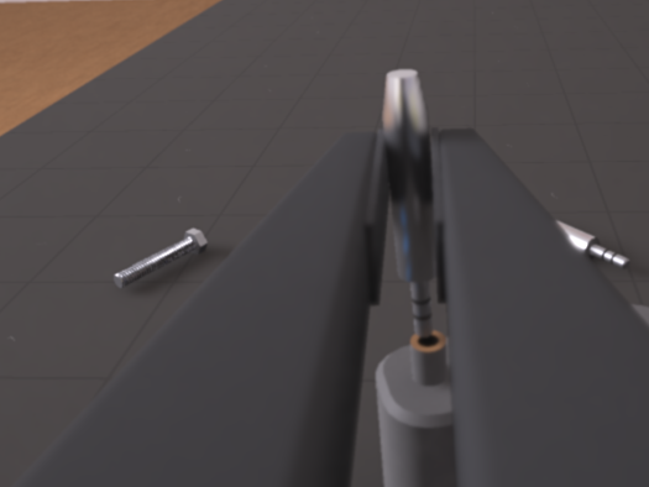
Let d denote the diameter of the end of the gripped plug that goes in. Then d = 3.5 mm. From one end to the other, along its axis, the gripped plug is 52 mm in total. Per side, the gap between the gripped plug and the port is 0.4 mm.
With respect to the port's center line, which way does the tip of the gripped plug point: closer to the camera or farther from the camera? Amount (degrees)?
0°
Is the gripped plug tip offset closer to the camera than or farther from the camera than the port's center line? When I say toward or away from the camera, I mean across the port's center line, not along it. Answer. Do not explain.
Farther
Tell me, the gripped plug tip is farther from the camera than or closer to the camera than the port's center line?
Farther
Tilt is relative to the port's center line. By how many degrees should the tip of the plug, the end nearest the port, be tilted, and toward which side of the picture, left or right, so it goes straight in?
2° to the left
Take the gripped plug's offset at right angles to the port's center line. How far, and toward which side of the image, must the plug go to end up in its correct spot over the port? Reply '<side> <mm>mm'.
right 1mm
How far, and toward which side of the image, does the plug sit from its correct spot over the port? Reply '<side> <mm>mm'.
left 1mm
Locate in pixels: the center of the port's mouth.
(428, 340)
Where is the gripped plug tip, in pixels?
(424, 333)
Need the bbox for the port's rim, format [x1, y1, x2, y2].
[417, 334, 439, 347]
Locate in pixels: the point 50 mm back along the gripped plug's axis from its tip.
(403, 86)
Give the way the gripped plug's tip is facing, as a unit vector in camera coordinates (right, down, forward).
[0.07, 0.92, 0.40]
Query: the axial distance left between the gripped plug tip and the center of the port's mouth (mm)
1 mm
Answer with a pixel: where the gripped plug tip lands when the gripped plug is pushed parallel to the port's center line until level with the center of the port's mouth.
(424, 338)
